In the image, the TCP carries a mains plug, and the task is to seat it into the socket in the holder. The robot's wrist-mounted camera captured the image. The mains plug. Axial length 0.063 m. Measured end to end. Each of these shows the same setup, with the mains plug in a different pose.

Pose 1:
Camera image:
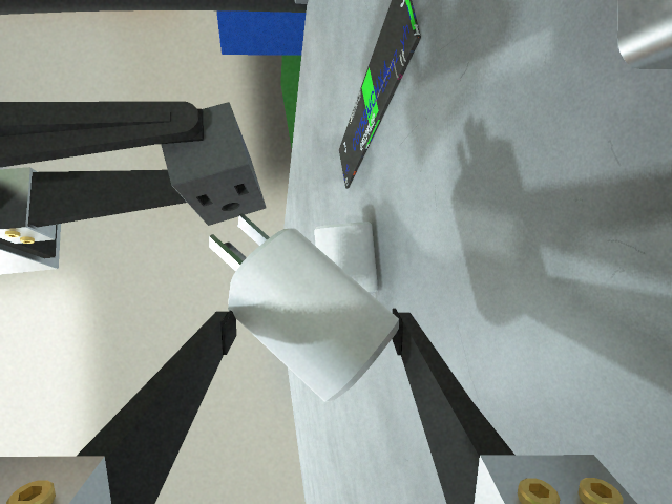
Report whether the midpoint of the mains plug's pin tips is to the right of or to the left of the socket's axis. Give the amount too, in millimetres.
Left, 4.1 mm

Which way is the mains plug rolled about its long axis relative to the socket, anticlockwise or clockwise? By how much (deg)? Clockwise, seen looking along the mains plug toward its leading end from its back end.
Clockwise, 22°

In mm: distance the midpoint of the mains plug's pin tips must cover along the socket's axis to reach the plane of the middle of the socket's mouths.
12.7 mm

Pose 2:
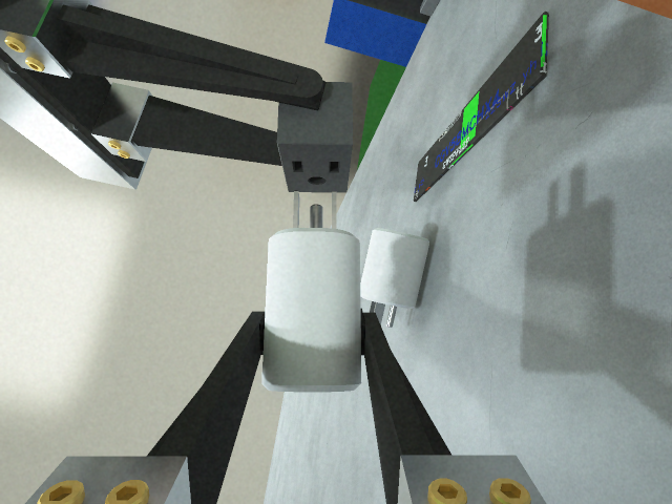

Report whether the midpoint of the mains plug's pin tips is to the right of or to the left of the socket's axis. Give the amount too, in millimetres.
0.0 mm

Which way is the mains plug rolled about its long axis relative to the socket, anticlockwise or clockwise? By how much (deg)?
0°

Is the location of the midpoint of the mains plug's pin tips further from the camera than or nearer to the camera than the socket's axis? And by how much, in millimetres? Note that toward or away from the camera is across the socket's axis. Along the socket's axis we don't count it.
0.0 mm

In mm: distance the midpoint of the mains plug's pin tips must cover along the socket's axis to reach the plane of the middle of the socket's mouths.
10.1 mm

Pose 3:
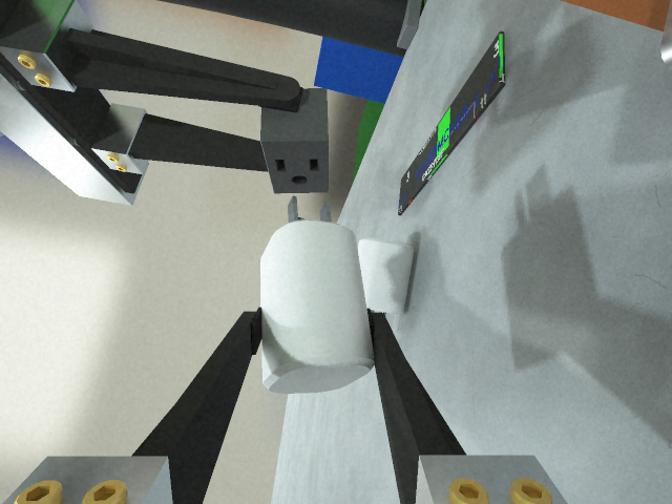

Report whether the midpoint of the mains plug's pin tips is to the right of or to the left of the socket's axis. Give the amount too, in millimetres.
Right, 2.0 mm

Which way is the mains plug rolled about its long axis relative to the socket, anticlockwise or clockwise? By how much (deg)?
Clockwise, 23°

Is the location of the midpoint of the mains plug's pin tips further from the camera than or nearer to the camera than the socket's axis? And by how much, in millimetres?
Nearer, 0.2 mm

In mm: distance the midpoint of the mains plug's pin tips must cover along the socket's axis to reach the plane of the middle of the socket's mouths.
17.0 mm

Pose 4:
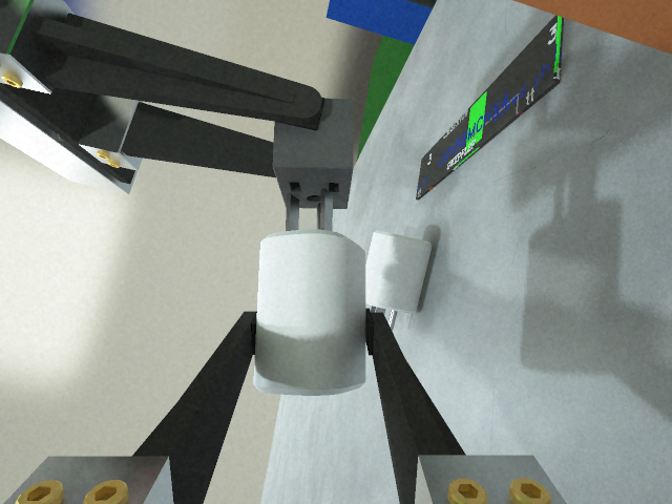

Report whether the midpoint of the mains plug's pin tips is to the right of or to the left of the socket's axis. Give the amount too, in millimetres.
Right, 0.5 mm

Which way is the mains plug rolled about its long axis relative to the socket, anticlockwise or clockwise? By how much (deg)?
Anticlockwise, 24°

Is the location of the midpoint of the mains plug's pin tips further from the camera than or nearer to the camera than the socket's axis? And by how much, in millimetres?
Further, 3.3 mm

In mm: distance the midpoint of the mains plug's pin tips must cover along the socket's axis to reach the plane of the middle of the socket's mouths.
0.9 mm

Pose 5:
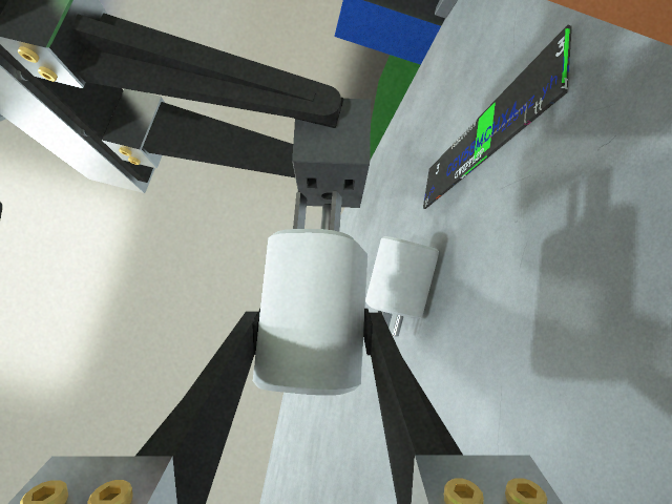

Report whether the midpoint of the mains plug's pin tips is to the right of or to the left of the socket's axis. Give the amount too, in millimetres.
Left, 2.1 mm

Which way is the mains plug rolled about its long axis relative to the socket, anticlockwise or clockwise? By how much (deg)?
Anticlockwise, 17°

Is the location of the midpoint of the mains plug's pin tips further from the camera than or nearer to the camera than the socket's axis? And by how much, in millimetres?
Further, 0.1 mm

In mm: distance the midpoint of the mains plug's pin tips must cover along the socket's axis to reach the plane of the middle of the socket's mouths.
3.6 mm

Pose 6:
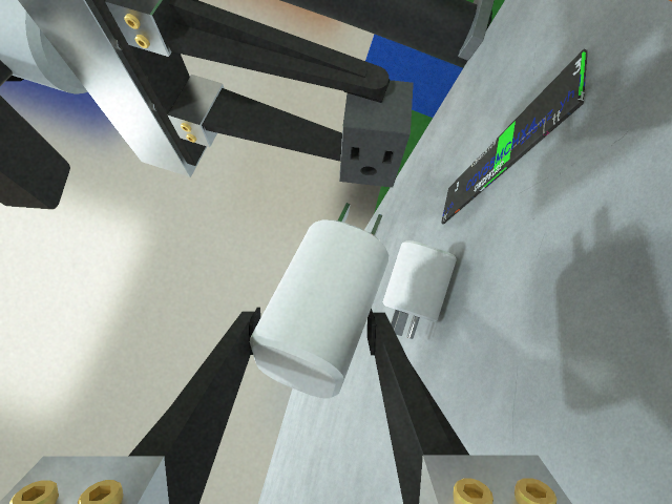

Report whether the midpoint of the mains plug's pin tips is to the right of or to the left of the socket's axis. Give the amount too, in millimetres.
Left, 1.0 mm

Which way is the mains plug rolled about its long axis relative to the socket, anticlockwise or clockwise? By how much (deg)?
0°

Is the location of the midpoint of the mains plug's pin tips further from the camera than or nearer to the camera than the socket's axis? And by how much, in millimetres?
Further, 4.3 mm

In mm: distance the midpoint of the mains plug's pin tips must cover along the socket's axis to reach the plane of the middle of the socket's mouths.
23.7 mm
